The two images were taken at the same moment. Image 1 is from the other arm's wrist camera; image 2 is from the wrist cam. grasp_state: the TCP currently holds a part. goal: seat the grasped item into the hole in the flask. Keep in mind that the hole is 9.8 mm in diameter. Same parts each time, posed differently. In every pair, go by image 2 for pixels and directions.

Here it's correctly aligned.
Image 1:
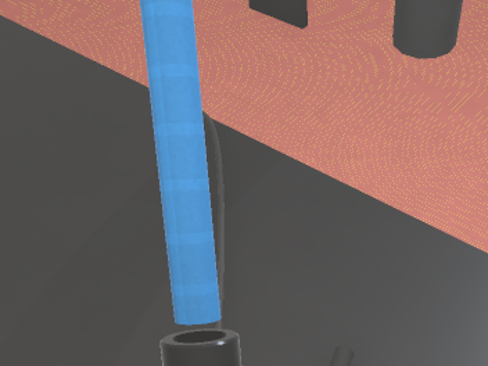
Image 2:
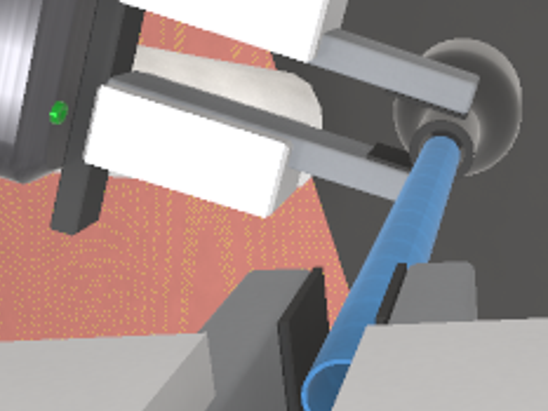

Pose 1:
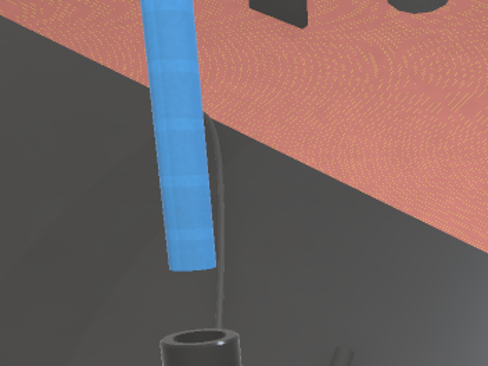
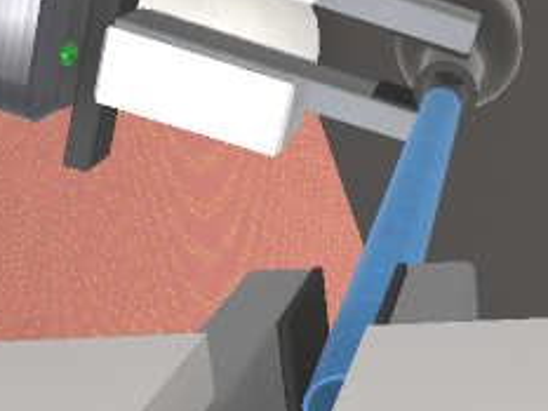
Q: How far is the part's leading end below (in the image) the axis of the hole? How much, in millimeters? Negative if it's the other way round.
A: 0.0

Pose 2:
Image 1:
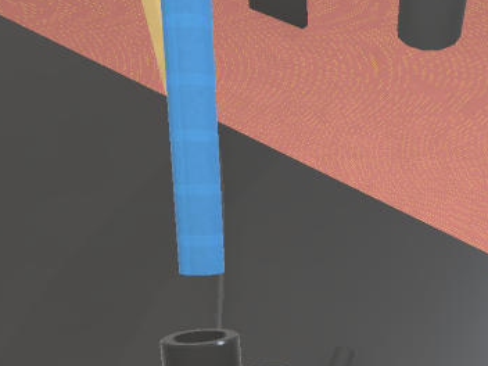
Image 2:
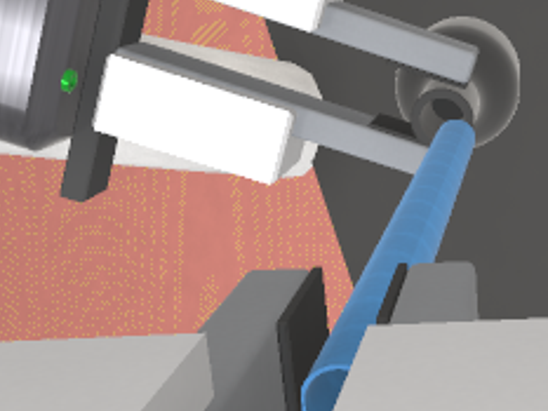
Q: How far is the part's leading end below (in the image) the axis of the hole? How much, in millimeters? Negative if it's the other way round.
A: 2.2

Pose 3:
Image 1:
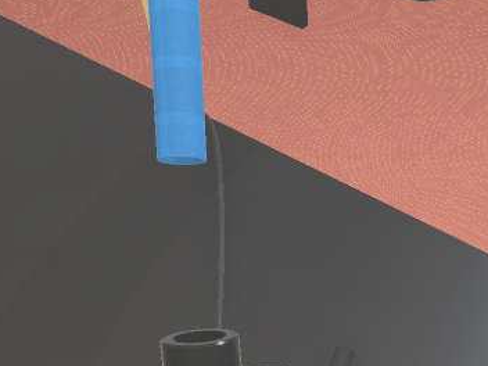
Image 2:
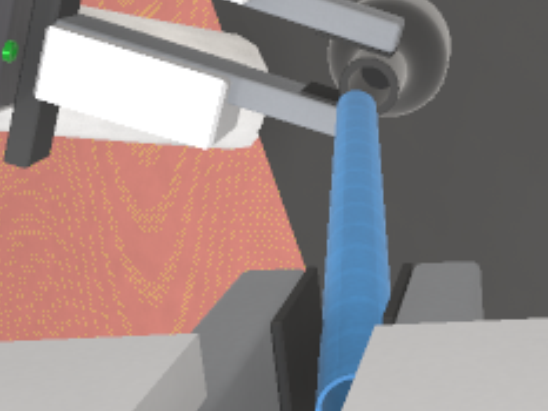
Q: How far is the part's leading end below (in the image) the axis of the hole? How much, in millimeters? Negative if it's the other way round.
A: 0.1

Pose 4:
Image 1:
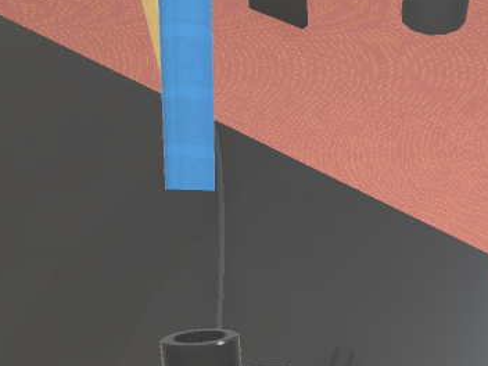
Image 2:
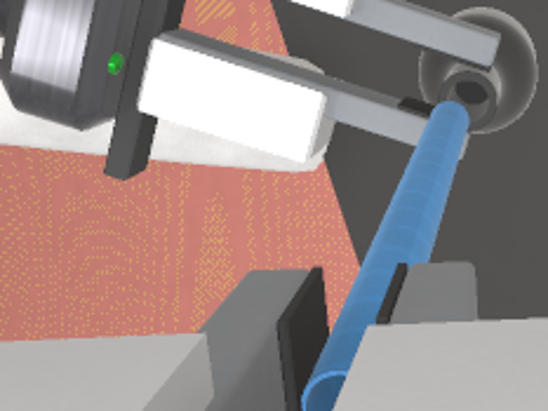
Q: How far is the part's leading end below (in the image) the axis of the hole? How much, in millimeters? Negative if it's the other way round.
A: 0.5

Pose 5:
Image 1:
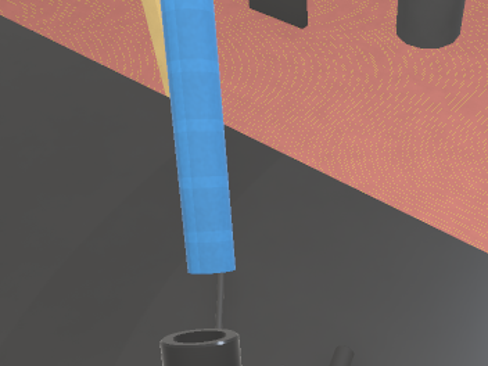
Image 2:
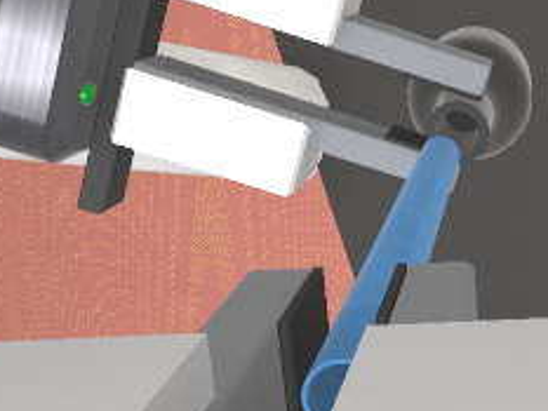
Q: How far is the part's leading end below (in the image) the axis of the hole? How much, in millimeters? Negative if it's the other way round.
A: 2.8
